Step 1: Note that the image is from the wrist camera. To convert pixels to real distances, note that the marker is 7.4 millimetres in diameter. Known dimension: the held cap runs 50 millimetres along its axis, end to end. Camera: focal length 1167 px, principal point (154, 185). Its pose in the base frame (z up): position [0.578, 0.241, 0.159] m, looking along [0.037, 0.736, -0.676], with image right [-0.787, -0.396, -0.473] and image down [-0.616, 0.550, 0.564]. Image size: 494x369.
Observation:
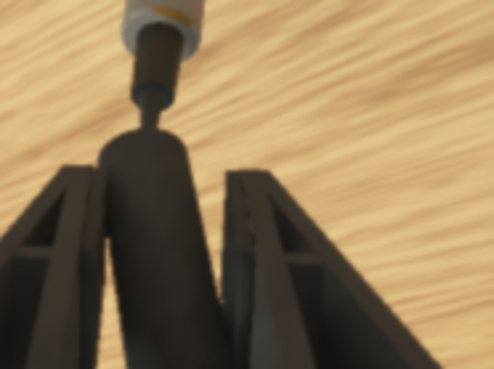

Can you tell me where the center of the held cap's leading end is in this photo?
(142, 158)

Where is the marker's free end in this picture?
(147, 138)

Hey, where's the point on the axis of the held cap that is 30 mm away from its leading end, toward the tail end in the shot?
(175, 341)

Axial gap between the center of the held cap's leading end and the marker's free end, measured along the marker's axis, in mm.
7 mm

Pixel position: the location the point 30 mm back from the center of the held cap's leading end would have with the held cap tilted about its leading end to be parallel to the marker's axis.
(116, 351)

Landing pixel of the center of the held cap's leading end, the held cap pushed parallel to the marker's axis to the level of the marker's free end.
(147, 121)

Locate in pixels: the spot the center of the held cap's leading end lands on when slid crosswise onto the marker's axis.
(142, 175)

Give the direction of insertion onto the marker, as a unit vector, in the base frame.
[0.42, 0.00, -0.91]

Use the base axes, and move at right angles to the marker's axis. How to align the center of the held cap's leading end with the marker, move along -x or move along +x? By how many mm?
-x, 1 mm

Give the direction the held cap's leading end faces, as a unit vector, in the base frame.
[0.58, 0.15, -0.80]

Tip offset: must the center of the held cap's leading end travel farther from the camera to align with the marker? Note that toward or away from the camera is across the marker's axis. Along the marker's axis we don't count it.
Yes

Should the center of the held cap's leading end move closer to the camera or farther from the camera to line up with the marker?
Farther

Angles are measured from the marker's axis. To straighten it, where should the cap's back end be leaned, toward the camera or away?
It should be leaned away from the camera.

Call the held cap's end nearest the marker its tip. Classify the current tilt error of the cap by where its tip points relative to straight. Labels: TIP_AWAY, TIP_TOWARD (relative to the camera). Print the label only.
TIP_AWAY

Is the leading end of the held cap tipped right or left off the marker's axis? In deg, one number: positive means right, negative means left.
-13
